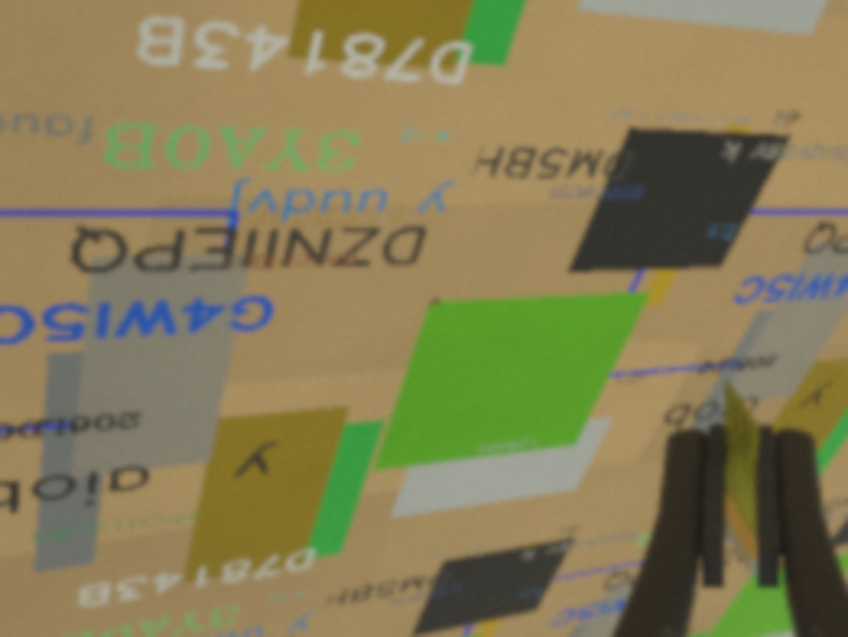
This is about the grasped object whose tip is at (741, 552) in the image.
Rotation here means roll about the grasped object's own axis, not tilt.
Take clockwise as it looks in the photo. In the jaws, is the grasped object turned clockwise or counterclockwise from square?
counterclockwise

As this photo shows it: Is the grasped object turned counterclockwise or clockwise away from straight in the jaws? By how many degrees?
counterclockwise, 27°

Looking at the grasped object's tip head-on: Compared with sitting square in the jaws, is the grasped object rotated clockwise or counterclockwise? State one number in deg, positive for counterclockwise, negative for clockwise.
-27
